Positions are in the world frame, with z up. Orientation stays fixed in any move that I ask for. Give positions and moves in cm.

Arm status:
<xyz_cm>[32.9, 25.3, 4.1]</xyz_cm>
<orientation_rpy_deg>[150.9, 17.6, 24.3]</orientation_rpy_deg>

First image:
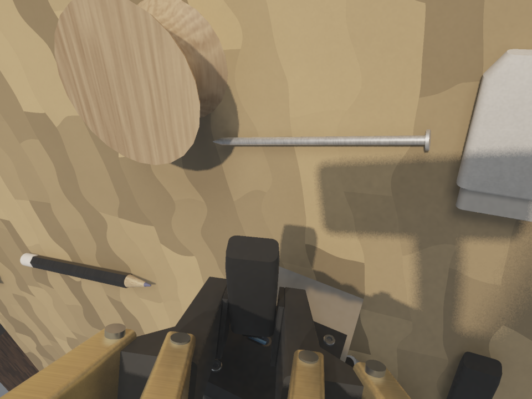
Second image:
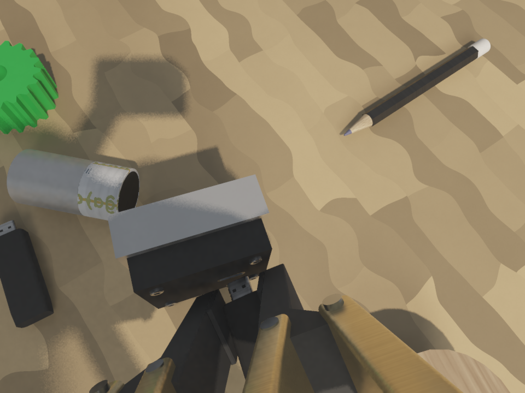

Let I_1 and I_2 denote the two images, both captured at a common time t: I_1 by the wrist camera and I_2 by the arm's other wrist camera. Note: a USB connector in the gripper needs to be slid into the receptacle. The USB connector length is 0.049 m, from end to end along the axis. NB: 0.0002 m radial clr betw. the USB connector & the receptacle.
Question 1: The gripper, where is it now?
[32.9, 25.3, 4.1]
